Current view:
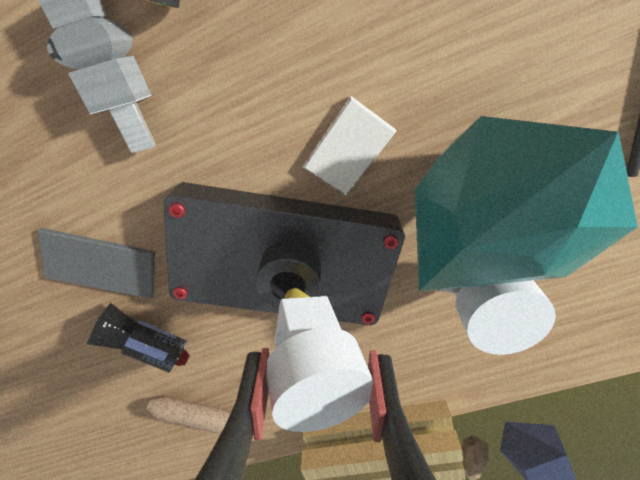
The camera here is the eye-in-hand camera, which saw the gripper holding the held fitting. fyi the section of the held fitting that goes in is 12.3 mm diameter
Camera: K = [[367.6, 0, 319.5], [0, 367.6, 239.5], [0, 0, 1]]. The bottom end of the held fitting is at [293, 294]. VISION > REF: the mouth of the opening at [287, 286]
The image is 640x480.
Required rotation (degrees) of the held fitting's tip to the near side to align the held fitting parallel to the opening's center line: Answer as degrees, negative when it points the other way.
-4

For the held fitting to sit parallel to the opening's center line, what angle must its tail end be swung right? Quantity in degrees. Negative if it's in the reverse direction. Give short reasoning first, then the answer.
Tip at [293, 294]
30 mm back along its center line: [312, 360]
If it were straight, that would be at [286, 355]
The difference has a component of 27.2 px right
At about 3.2 px/mm, that's 27.2 / 3.2 = 8.5 mm
Its tail end leans asin(8.5 / 30) = 16° that way, so its tip points left
So: -16

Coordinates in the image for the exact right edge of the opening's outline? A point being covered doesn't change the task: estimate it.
[305, 289]

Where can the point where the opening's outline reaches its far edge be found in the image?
[286, 300]

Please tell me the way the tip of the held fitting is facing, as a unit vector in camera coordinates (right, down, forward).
[-0.26, -0.58, 0.77]

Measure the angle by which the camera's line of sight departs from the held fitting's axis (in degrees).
46 degrees

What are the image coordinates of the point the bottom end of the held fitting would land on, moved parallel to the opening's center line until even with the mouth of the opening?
[294, 287]

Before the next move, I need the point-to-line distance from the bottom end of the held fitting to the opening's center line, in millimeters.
2.5 mm
